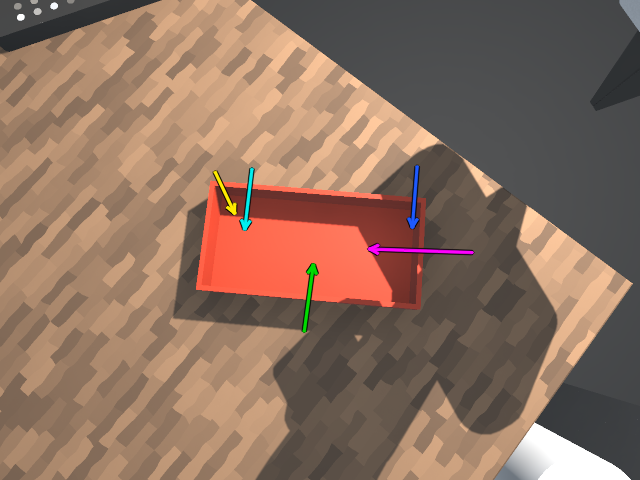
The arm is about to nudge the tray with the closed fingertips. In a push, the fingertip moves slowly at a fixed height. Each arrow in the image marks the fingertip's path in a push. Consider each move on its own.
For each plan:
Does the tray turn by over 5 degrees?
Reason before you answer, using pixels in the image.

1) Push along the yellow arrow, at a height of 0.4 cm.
Center of mass: (313, 247)
Path: (215, 172) to (234, 213)
Looking along the push, its line passes 4.9 cm right of the center of mass.
Pushing on the right turns it counterclockwise.
Answer: Yes.

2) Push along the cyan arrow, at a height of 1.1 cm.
Center of mass: (313, 247)
Path: (251, 169) to (244, 228)
Looking along the push, its line passes 6.0 cm right of the center of mass.
Pushing on the right turns it counterclockwise.
Answer: Yes.
